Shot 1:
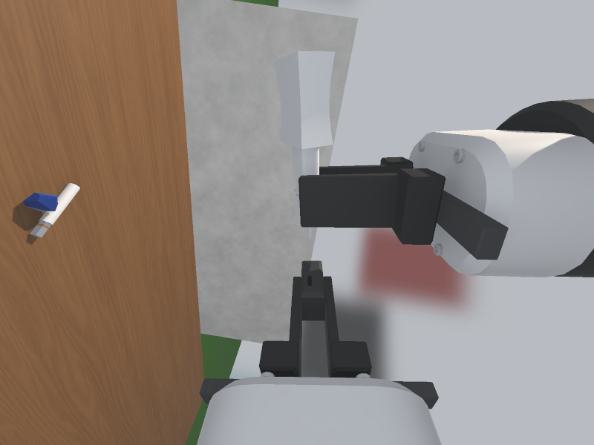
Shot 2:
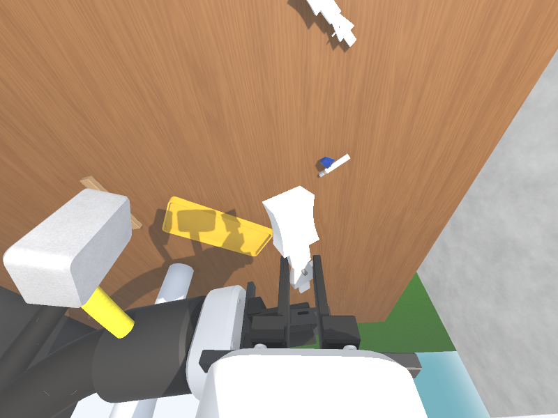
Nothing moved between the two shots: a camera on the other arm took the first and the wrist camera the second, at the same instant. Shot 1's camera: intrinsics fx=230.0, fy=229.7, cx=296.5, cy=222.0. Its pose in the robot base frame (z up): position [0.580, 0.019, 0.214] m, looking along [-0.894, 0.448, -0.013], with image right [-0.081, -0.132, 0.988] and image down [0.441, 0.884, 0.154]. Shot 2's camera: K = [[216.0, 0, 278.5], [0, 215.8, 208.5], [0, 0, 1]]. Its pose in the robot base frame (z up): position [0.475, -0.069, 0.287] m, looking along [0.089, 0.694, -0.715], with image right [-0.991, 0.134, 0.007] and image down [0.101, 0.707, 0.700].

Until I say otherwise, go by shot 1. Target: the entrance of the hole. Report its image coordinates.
(309, 280)

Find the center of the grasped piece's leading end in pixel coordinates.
(307, 234)

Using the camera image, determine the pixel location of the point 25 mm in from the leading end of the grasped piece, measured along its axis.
(306, 188)

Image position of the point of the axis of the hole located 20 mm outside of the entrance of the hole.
(308, 250)

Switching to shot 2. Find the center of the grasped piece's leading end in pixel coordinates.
(304, 289)

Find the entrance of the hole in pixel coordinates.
(303, 313)

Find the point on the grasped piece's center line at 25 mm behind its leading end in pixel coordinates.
(300, 265)

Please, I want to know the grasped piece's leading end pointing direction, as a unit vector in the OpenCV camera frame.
[0.18, 0.82, 0.55]

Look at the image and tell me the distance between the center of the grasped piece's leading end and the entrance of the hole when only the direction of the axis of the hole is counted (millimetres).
28.0

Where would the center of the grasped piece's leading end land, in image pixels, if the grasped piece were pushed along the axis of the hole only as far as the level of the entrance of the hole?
(307, 312)

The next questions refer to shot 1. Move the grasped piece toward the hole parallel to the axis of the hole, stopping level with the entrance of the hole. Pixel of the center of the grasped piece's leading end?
(309, 276)

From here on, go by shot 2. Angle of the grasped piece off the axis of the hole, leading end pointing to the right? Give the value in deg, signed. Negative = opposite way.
3

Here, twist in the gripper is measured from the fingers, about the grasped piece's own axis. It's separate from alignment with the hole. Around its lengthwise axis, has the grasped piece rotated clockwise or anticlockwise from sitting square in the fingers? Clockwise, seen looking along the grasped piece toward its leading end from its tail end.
anticlockwise

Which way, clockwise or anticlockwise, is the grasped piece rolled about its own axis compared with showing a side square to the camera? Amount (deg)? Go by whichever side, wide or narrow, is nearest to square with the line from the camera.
24 degrees anticlockwise

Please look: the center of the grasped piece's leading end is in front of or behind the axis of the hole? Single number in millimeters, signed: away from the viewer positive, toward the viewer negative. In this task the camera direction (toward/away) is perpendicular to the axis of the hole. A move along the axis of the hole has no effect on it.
0.3

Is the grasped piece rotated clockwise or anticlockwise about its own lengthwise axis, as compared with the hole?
anticlockwise

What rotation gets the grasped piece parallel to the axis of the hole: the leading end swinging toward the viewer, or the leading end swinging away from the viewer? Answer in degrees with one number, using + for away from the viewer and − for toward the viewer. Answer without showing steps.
0
